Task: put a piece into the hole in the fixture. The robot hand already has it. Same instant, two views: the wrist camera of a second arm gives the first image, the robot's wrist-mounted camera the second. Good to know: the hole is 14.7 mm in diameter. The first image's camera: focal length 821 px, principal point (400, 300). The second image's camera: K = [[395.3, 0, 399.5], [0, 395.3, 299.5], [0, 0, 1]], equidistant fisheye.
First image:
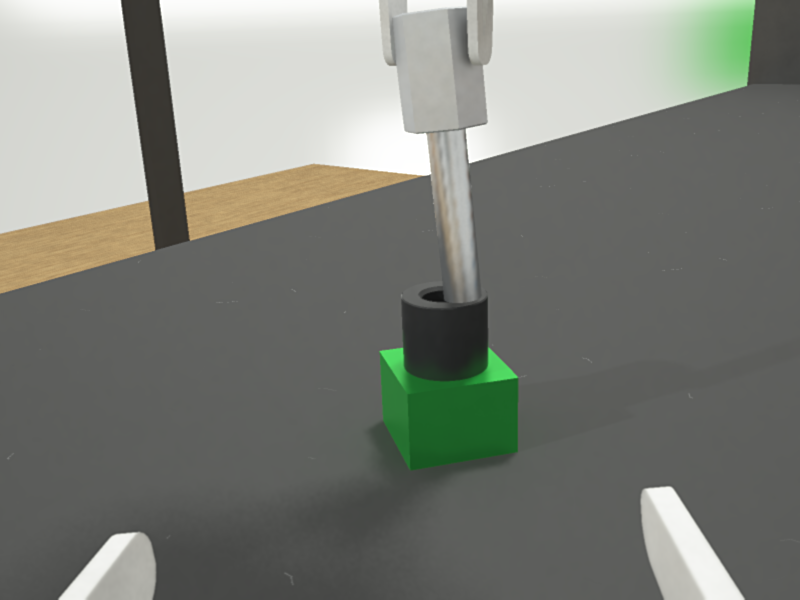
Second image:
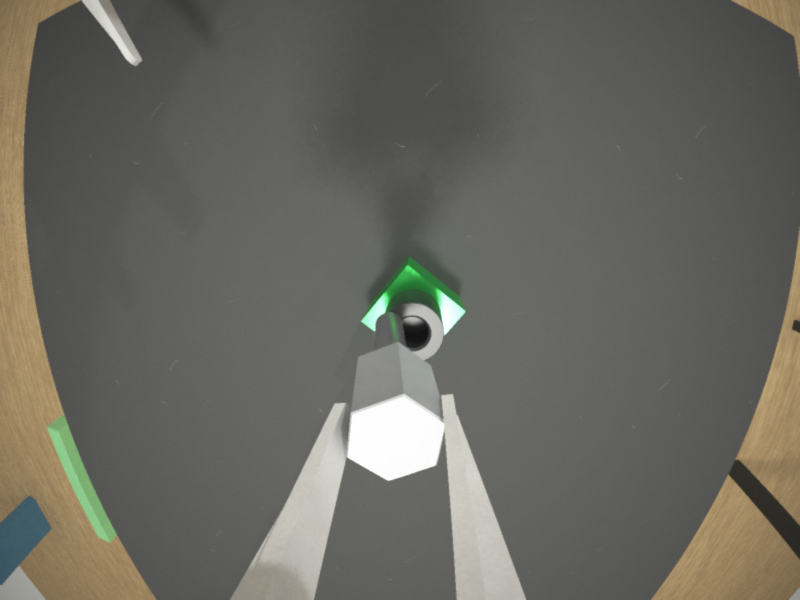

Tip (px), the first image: (463, 297)
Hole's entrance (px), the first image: (444, 293)
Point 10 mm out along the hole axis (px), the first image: (443, 264)
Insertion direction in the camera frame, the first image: [0.04, 0.94, 0.32]
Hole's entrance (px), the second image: (412, 333)
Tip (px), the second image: (388, 325)
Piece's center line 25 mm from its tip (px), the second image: (390, 346)
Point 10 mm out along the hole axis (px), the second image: (411, 342)
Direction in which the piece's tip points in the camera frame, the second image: [-0.04, -0.26, 0.97]
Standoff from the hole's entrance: 2 mm
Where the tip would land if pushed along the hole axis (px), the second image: (389, 323)
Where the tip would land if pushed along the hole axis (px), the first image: (463, 302)
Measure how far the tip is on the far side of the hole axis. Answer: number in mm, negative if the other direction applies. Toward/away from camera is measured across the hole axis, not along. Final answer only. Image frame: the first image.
-9
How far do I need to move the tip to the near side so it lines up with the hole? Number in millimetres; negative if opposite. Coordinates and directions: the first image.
-9
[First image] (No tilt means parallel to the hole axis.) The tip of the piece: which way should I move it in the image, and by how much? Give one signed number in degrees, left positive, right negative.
5°
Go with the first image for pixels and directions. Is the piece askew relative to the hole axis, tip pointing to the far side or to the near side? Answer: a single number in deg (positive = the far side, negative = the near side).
-3
